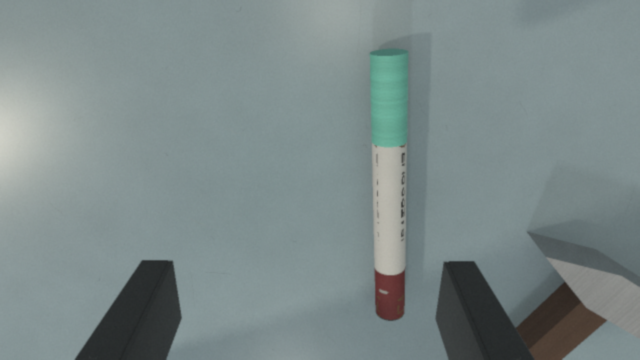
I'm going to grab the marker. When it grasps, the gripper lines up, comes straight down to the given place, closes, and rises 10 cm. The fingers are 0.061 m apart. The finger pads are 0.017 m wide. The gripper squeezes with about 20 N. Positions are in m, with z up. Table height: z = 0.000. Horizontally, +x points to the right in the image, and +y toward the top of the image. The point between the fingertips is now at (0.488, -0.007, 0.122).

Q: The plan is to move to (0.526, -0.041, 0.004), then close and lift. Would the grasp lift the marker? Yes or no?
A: Yes

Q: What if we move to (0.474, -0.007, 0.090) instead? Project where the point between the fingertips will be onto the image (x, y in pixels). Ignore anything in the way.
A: (263, 221)

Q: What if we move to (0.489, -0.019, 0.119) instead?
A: (311, 322)

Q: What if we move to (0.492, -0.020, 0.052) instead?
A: (322, 199)

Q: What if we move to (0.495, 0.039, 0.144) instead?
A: (353, 137)

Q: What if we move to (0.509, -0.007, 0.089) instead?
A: (382, 219)

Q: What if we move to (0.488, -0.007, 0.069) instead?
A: (311, 189)

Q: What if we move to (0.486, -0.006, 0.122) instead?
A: (300, 288)
